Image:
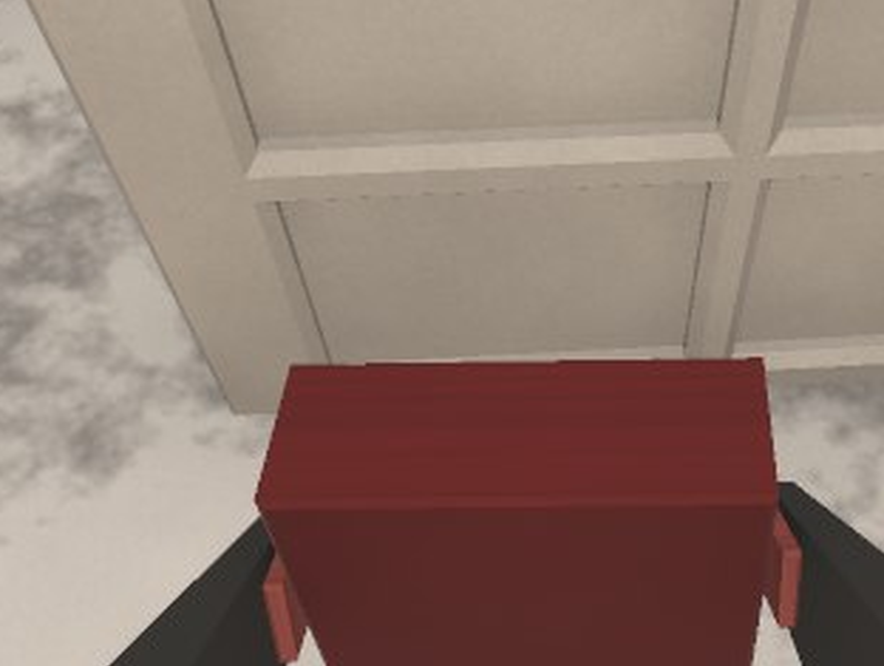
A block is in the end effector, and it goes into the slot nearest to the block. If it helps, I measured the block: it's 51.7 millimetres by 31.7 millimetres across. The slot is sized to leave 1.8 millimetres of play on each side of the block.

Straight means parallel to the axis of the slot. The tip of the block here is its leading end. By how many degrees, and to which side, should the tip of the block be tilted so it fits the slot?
6° to the left
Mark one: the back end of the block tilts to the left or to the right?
left
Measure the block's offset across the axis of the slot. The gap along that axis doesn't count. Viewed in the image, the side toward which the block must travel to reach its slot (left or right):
Left
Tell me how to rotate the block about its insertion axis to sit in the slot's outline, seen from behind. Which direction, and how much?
Clockwise, 3 degrees
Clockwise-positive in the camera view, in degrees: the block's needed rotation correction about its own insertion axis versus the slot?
3°
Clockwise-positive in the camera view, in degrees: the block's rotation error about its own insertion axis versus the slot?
-3°
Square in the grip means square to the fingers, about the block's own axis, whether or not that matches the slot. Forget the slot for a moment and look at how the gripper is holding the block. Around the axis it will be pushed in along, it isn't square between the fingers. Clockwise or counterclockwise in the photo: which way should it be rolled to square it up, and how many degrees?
clockwise, 2 degrees
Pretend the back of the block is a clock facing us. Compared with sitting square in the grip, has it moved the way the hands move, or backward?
It has moved backward, 2°.
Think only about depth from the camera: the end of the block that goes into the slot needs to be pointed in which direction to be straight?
Toward the camera
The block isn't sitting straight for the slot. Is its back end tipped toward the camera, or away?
Toward
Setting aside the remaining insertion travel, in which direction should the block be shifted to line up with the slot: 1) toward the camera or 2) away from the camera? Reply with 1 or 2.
2
